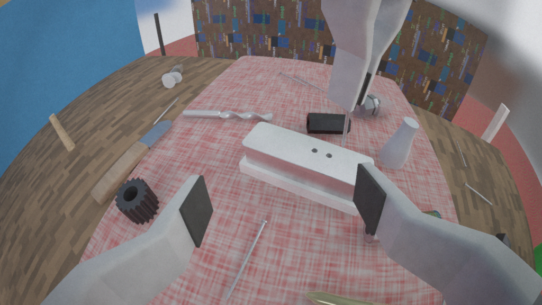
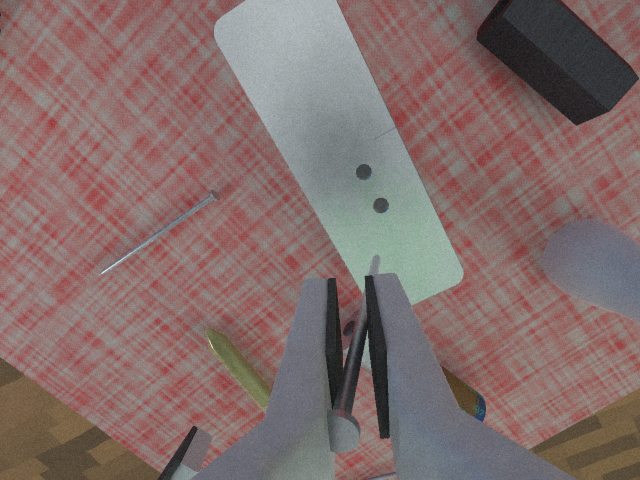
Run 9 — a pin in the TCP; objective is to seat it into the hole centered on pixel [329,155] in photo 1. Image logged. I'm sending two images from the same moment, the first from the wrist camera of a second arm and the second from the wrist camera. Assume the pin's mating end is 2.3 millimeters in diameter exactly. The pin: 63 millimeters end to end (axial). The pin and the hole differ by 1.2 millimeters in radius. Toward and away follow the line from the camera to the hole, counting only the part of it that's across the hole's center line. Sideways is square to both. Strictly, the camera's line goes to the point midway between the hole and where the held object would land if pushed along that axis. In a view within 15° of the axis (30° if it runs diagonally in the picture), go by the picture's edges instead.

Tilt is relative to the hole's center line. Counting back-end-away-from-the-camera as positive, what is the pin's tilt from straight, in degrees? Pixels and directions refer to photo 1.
-7 degrees

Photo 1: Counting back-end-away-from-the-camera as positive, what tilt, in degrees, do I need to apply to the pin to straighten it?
7 degrees

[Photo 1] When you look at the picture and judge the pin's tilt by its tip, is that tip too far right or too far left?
The tip is too far right.

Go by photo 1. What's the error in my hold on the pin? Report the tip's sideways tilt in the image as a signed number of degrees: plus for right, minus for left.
7°

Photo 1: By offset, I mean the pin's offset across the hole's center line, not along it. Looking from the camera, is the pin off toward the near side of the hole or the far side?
Near side

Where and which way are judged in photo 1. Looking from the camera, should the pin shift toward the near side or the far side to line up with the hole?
Far side

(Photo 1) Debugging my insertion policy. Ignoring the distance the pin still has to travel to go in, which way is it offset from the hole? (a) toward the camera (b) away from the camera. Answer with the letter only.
a

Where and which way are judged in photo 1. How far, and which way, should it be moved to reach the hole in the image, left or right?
7.4 mm left

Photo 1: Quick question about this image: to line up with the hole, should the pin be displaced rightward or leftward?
It should be displaced leftward.

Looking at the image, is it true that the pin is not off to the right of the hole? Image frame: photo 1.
No
